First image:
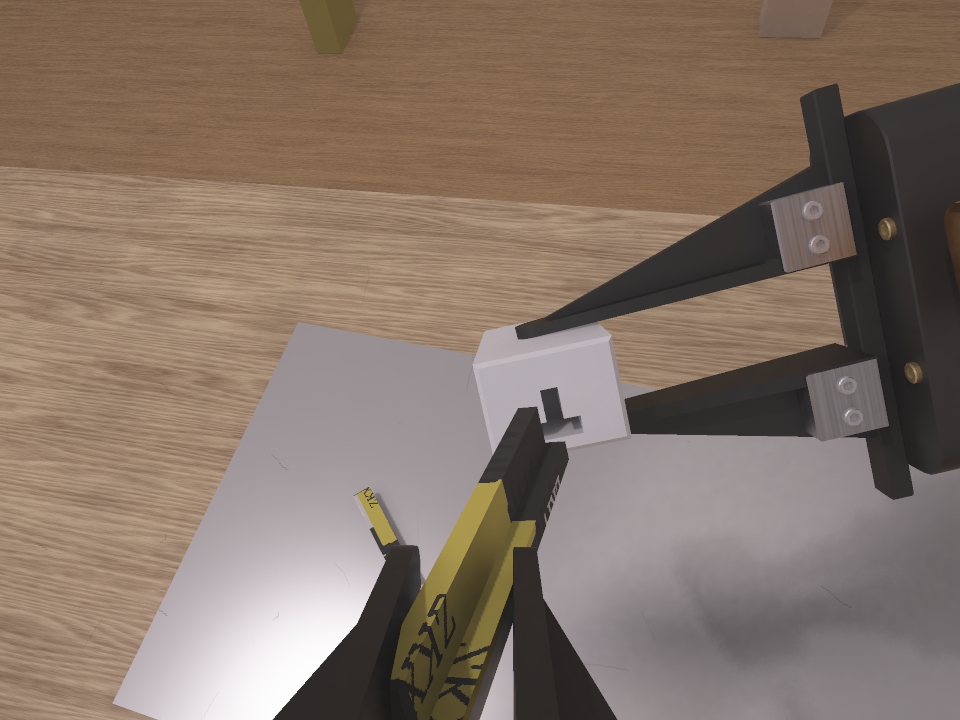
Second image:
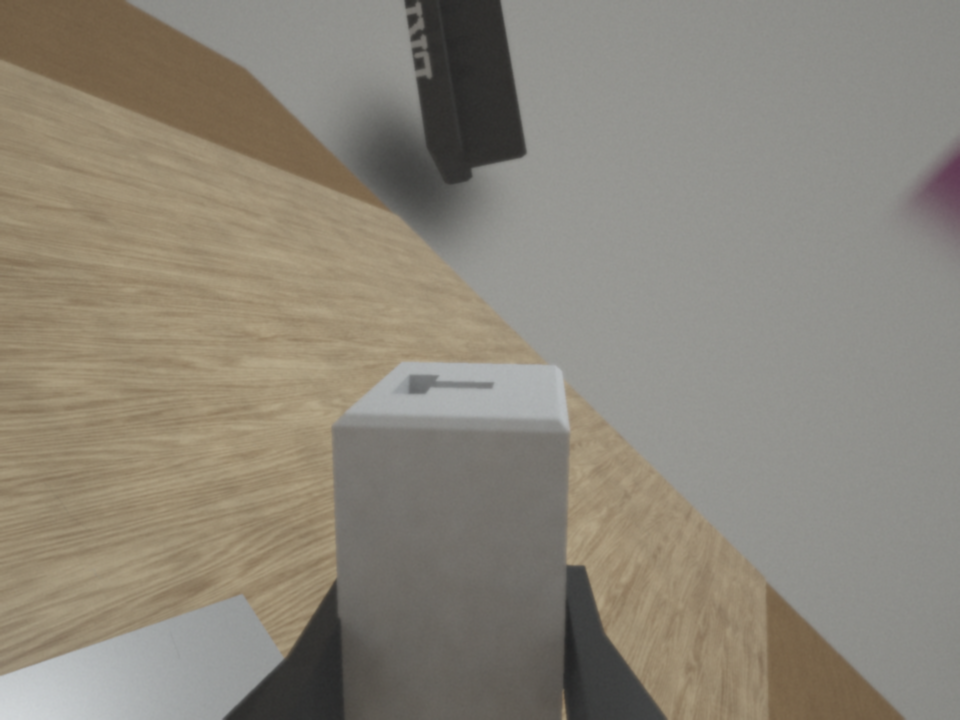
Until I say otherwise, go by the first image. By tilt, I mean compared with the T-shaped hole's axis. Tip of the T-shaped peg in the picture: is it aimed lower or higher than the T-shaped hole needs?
higher

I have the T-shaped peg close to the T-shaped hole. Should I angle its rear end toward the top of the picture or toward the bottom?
Top

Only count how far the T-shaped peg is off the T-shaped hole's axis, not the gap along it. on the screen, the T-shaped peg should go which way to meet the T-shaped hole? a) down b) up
a

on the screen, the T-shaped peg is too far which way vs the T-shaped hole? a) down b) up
b

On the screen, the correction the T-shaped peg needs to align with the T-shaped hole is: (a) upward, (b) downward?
(b) downward

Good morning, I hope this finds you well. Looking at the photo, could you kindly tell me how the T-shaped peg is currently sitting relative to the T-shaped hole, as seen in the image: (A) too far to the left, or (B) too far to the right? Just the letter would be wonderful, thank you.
A

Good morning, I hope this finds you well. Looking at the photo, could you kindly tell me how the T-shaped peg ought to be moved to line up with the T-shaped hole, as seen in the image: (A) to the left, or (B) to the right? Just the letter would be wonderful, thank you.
B

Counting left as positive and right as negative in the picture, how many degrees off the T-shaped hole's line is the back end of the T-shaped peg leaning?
14°

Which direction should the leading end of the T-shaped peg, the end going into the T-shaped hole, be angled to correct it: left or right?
left
